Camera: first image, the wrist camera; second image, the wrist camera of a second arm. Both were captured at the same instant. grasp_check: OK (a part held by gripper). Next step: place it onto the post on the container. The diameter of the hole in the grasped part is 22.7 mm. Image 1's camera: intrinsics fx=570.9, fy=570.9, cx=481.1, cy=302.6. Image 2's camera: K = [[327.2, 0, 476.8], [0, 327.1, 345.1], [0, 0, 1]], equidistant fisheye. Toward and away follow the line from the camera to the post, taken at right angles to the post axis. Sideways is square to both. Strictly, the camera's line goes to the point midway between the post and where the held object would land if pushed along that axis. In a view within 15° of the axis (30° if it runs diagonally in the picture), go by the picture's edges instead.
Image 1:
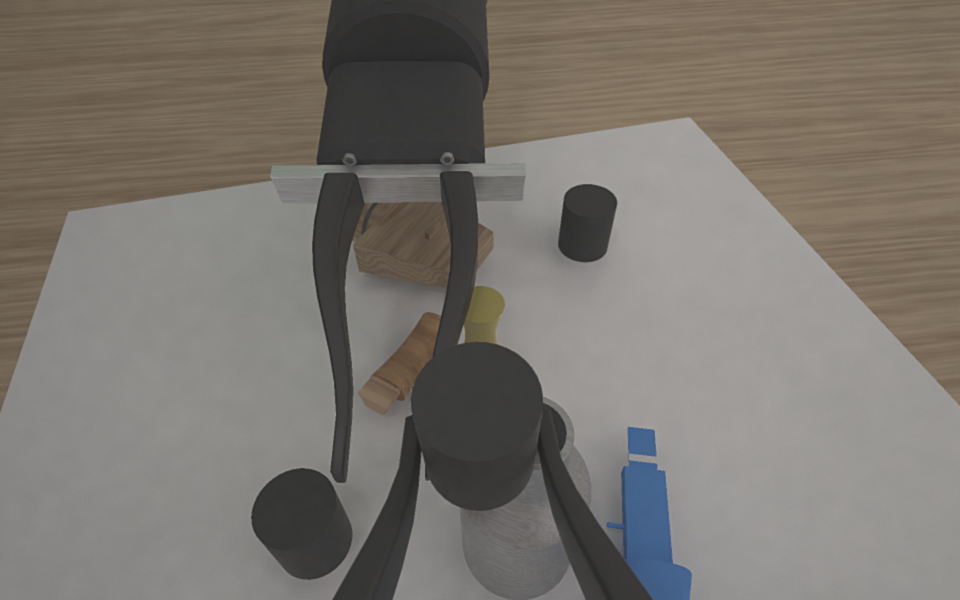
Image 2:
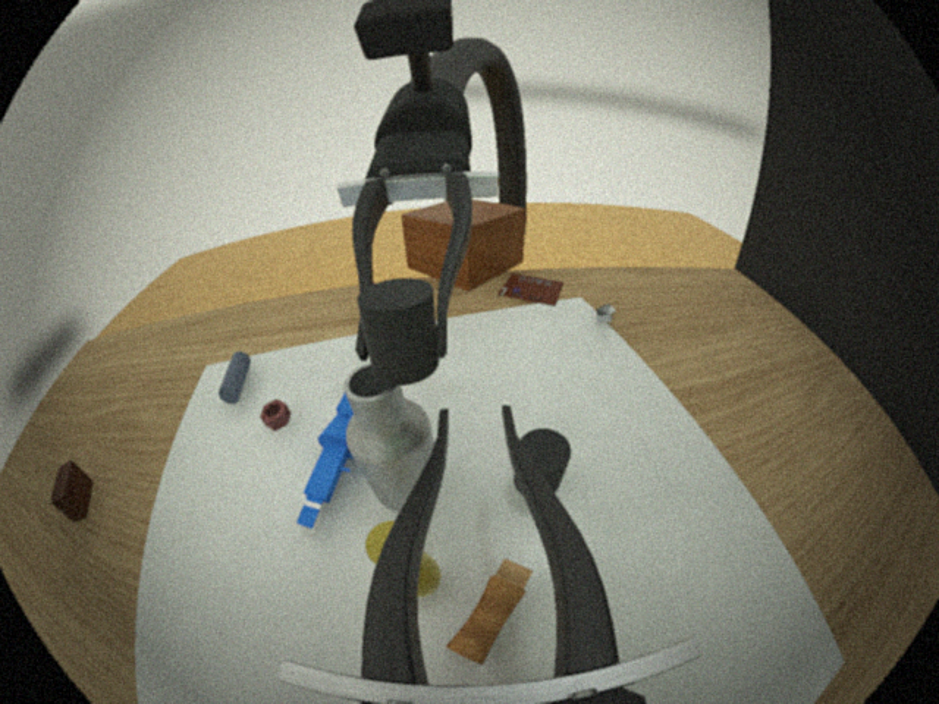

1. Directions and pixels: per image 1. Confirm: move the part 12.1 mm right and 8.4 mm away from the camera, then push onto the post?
No. Tilt the part's tail end 5 degrees away from the camera, pivoting on its leading end. Then make that move, and slide it straight on.
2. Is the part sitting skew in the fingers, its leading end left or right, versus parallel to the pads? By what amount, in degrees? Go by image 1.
0 degrees
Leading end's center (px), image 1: (479, 455)
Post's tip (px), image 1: (531, 430)
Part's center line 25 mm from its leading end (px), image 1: (477, 408)
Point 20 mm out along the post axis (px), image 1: (536, 386)
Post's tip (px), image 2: (370, 380)
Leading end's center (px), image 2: (405, 364)
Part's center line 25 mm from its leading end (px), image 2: (396, 305)
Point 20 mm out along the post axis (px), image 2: (357, 337)
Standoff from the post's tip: 1.4 mm
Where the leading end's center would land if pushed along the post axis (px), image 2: (406, 366)
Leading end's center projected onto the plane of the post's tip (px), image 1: (479, 458)
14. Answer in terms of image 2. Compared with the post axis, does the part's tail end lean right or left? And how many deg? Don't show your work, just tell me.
Right, 2 degrees
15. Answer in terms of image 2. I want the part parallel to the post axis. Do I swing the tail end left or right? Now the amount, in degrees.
Left, 2 degrees
